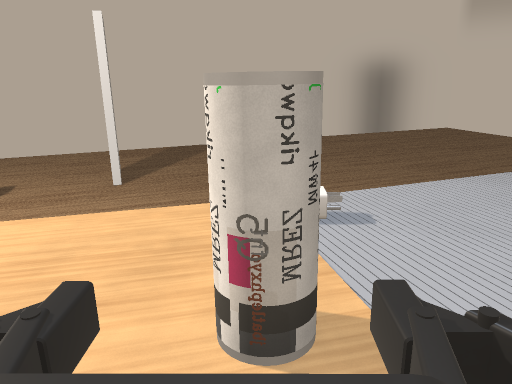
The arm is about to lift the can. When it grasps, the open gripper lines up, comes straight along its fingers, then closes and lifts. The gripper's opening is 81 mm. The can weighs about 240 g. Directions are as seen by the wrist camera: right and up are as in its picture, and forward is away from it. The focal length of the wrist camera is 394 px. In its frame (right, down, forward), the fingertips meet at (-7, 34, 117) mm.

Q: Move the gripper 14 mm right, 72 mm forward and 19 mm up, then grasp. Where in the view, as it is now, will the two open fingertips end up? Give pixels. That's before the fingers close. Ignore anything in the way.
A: (186, 223) and (356, 222)

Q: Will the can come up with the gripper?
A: Yes.

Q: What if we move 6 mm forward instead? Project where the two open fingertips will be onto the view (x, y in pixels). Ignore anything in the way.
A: (104, 301) and (365, 300)

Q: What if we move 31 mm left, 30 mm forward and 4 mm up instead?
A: (47, 273) and (264, 272)

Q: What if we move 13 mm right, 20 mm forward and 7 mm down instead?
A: (157, 309) and (390, 308)

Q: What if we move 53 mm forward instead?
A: (146, 270) and (334, 269)

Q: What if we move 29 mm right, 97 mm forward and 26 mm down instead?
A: (221, 302) and (371, 301)

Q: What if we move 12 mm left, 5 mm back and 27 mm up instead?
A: (49, 215) and (334, 213)
